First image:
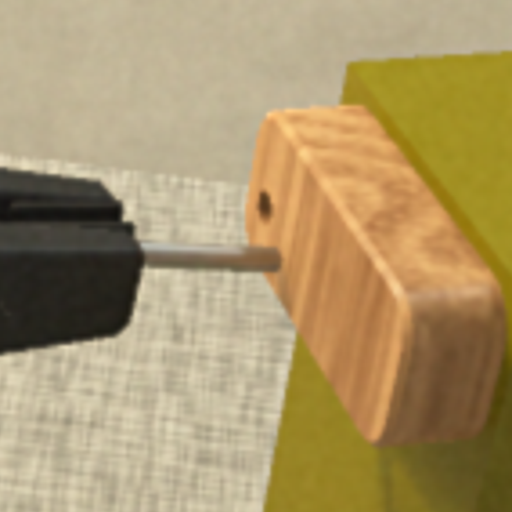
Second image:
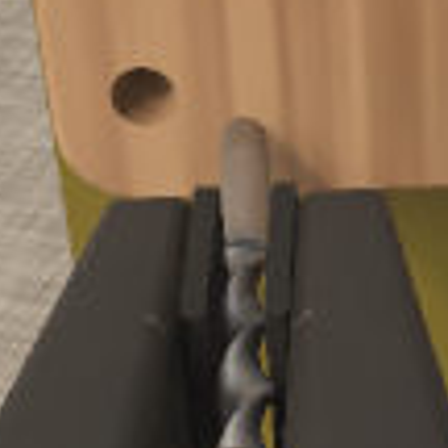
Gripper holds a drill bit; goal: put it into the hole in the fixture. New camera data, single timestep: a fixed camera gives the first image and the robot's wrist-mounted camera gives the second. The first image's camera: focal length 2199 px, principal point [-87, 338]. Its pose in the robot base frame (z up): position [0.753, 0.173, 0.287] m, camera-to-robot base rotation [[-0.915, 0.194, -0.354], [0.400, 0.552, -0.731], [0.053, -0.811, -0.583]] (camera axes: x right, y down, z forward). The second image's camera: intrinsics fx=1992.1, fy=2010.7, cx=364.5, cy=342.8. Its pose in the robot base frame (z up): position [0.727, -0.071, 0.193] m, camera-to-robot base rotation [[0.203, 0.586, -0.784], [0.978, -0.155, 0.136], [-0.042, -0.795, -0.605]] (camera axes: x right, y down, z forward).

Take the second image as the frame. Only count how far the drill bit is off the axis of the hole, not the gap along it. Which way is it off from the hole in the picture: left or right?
Right
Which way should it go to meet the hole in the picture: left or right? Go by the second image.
Left
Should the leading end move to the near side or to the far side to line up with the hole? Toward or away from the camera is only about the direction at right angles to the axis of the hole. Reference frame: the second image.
Near side
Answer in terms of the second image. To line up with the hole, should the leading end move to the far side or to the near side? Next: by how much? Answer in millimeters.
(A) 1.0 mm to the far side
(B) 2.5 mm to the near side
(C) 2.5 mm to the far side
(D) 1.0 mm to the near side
B
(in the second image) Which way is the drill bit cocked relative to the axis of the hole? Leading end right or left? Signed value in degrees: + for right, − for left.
-1
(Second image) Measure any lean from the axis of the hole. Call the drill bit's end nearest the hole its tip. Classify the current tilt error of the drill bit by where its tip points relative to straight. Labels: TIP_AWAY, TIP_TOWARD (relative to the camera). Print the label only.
TIP_AWAY
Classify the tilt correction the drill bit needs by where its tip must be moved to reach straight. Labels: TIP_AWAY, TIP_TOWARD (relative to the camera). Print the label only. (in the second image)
TIP_TOWARD
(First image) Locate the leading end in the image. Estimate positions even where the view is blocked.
[276, 260]
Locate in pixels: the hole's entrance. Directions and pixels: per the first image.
[265, 207]
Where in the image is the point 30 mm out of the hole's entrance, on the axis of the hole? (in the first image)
[77, 222]
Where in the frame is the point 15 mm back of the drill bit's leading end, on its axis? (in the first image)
[188, 255]
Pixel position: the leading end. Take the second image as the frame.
[244, 137]
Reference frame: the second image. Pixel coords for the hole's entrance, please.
[143, 96]
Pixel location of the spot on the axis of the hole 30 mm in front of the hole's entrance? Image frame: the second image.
[111, 311]
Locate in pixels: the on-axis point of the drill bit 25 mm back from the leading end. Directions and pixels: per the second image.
[245, 261]
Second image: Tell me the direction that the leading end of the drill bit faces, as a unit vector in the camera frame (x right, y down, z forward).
[-0.06, -0.45, 0.89]
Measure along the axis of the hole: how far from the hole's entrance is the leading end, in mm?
0.4 mm
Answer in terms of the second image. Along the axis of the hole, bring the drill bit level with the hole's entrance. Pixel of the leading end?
[244, 135]
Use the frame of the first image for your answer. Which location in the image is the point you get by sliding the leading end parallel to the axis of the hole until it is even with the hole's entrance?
[279, 259]
